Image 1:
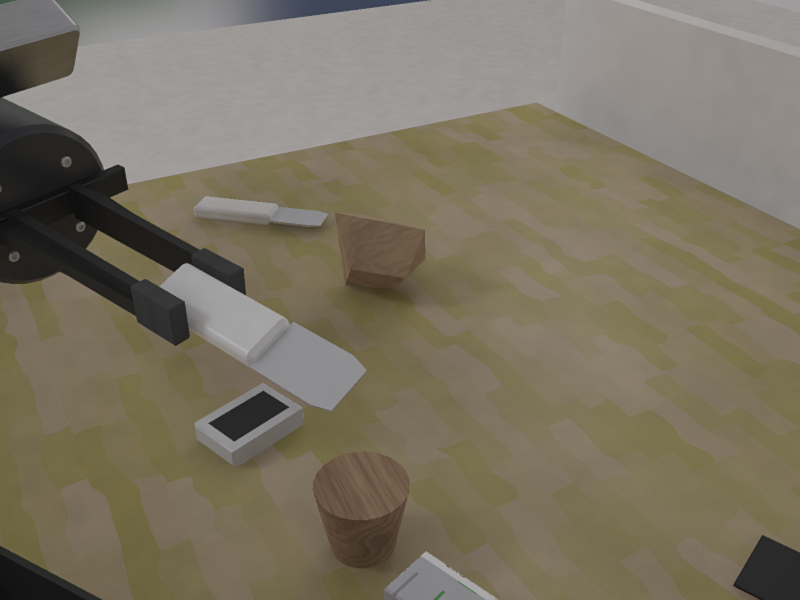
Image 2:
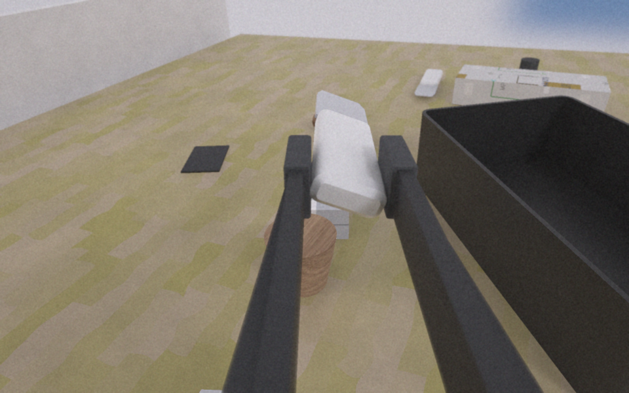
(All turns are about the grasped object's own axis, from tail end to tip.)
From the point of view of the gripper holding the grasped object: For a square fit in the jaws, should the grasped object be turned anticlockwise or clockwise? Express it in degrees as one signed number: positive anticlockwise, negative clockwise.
+20
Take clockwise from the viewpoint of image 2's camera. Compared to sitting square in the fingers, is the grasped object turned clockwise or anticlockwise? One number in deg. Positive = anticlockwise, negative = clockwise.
-20
